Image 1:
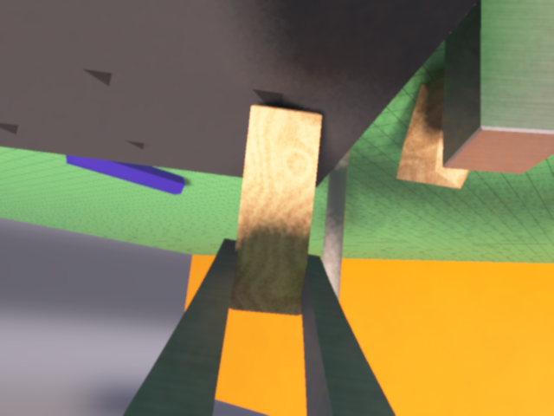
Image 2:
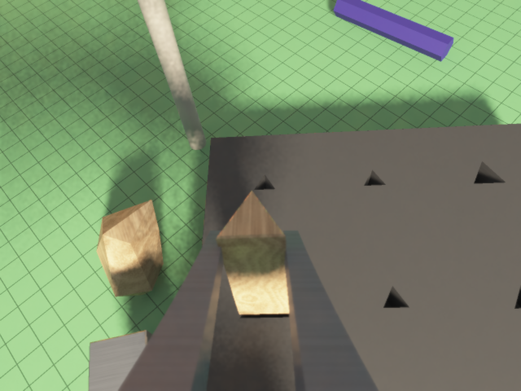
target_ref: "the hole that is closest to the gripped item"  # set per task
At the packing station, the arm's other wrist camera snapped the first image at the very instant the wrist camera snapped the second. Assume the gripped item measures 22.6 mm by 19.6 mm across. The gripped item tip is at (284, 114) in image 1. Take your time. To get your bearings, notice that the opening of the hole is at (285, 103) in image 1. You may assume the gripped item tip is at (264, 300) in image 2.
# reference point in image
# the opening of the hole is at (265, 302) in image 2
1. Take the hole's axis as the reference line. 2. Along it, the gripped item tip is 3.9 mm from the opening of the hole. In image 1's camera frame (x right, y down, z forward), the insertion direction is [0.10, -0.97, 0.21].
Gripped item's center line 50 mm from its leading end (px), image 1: (268, 265)
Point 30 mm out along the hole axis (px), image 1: (276, 190)
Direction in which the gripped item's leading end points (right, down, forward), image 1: [0.10, -0.99, 0.08]
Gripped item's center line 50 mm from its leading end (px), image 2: (254, 242)
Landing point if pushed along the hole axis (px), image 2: (265, 302)
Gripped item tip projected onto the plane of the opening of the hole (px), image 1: (285, 103)
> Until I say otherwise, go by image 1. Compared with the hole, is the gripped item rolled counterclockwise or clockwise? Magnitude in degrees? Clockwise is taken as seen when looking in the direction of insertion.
0 degrees
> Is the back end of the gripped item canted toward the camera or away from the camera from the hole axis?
Away
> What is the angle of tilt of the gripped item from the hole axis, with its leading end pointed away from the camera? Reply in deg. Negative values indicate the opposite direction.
-7
